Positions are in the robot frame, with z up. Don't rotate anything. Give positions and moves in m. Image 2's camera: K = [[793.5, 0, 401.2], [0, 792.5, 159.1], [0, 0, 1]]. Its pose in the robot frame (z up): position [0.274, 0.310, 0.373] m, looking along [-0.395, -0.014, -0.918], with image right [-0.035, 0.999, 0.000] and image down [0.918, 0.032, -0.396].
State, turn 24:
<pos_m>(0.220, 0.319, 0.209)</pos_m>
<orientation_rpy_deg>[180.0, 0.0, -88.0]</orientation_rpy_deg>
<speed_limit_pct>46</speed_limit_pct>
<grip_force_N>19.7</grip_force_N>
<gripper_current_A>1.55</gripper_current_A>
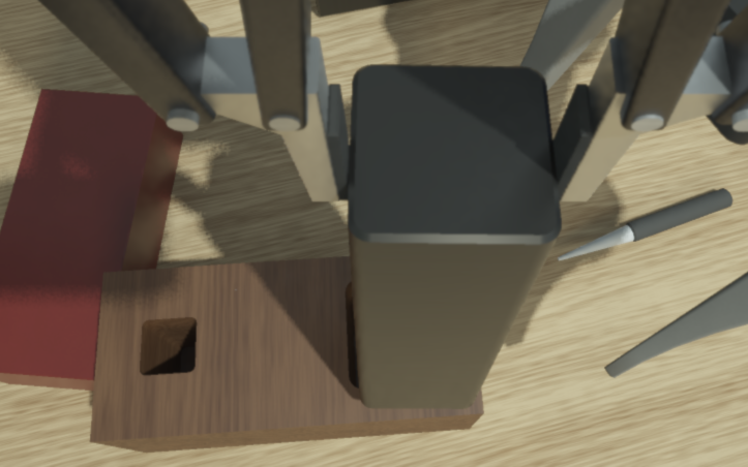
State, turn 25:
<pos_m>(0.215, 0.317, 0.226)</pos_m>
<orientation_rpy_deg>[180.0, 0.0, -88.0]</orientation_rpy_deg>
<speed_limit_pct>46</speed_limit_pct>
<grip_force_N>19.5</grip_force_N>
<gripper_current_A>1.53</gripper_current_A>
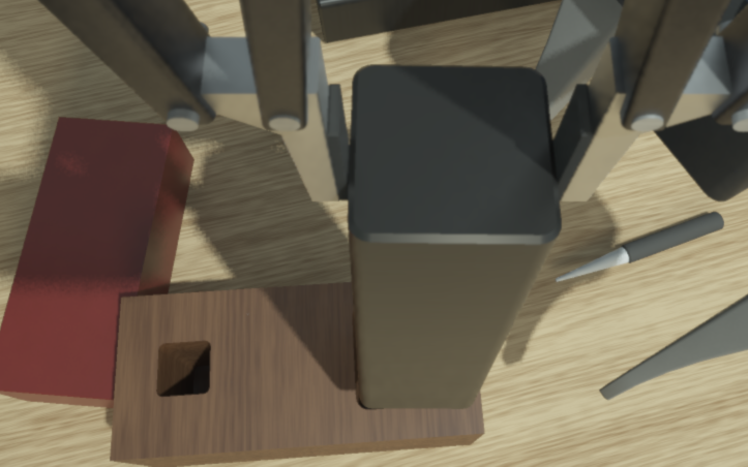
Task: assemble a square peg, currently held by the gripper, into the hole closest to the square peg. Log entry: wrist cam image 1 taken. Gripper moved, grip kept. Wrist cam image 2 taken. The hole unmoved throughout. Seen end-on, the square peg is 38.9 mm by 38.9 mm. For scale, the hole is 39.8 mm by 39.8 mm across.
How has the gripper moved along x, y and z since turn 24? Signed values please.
(-0.005, -0.002, 0.017)

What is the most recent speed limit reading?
46%

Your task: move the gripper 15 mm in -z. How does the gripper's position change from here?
(0.000, 0.000, -0.015)
